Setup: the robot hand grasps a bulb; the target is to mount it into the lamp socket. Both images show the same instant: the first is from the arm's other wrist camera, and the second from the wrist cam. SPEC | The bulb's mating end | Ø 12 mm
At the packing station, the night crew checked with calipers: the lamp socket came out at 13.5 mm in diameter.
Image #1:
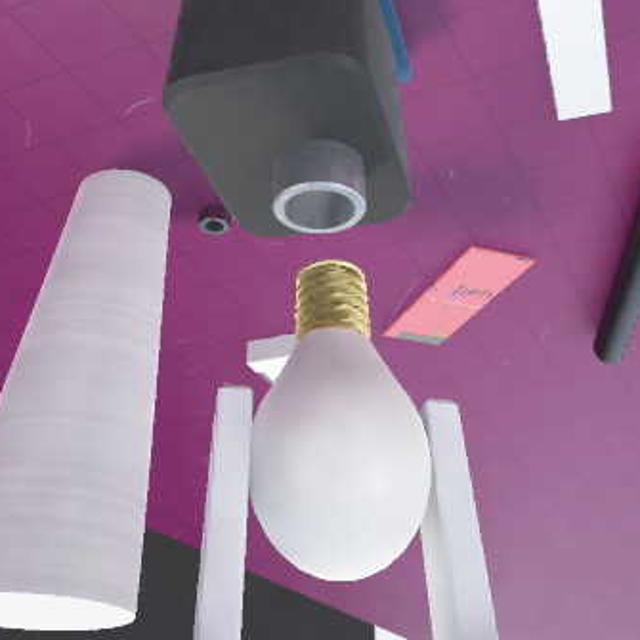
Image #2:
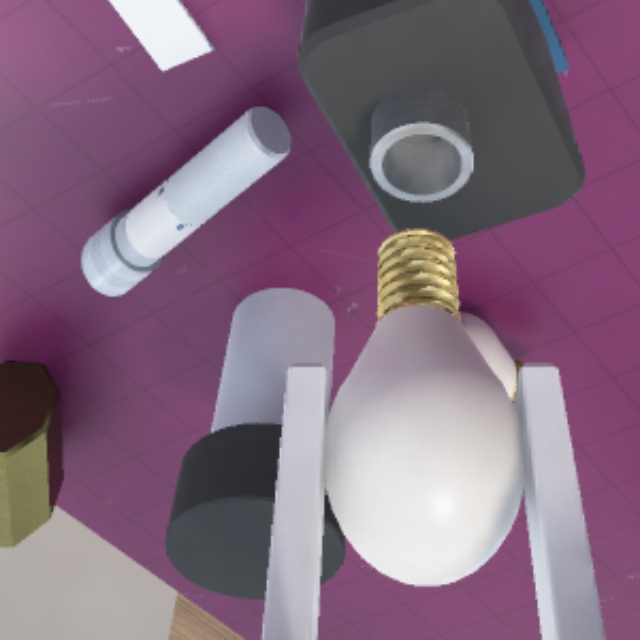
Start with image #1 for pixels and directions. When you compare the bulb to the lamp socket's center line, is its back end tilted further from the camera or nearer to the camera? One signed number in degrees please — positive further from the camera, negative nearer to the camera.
-8

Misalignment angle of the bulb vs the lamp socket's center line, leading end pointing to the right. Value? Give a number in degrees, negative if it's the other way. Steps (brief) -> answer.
Leading end at (330, 278)
30 mm back along its center line: (339, 486)
If it were straight, that would be at (335, 497)
The difference has a component of 3.9 px to the right
At about 7.46 px/mm, that's 3.9 / 7.46 = 0.5 mm
Its back end leans asin(0.5 / 30) = 1° that way, so its leading end points to the left
Answer: -1

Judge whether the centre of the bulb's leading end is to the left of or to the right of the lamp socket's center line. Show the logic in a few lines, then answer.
Leading end at (330, 278), lamp socket at (319, 210)
Gap along the axis ≈ 14.3 mm
Pushed straight in, it lands at (329, 201)
Its miss has a component of 10.2 px to the right
Scale that way ≈ 5.41 px/mm
Offset = 10.2 / 5.41 = 1.9 mm
Answer: Right

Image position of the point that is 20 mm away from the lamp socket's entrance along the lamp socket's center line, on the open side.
(320, 321)

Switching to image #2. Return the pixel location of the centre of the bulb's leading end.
(416, 250)

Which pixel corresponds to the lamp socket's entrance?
(422, 165)

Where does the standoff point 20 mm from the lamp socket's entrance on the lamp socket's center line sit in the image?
(427, 268)

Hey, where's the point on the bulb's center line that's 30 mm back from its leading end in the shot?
(424, 481)

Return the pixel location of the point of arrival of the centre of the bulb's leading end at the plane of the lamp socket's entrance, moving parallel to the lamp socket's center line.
(413, 179)

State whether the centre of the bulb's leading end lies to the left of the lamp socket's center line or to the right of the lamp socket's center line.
Left

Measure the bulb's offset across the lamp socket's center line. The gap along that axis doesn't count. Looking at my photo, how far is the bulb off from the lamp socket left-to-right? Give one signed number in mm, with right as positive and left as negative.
-1.6 mm

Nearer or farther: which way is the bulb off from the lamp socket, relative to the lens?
Farther

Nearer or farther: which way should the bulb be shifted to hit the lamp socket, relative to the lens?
Nearer
